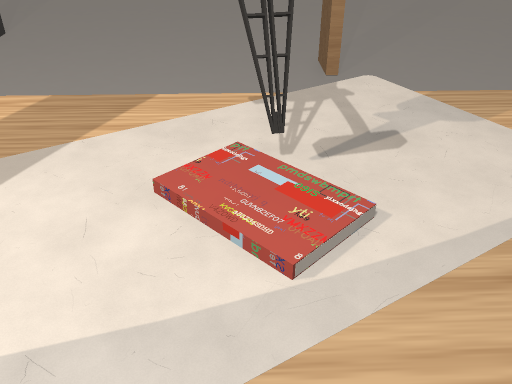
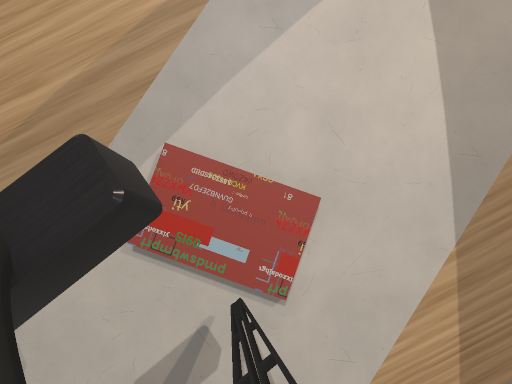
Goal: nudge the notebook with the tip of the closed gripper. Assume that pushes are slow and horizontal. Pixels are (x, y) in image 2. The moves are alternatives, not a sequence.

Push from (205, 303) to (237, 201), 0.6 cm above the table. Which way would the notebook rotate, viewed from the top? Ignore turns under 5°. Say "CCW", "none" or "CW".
CCW

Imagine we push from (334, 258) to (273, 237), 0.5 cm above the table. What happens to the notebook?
It slides along with almost no turn.

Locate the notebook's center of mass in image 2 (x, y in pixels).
(225, 220)

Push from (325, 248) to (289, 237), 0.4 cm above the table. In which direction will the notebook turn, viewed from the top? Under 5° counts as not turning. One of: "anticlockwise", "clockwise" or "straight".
straight

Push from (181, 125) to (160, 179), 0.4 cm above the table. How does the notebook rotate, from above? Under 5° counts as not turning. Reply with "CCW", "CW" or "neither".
CCW

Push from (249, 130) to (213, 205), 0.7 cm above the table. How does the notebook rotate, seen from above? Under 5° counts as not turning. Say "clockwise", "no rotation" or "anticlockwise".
anticlockwise

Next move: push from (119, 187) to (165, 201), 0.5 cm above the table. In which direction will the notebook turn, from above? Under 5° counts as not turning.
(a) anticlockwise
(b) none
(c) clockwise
b

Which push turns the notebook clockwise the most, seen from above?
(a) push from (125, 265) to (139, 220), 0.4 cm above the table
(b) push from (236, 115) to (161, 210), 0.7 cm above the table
(a)

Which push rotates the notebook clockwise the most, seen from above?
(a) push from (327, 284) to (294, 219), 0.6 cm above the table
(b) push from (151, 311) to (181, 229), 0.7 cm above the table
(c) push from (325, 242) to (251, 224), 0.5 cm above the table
(b)

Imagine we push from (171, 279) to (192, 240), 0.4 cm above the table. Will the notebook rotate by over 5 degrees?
Yes

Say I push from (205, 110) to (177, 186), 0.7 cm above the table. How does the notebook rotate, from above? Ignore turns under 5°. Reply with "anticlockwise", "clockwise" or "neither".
anticlockwise
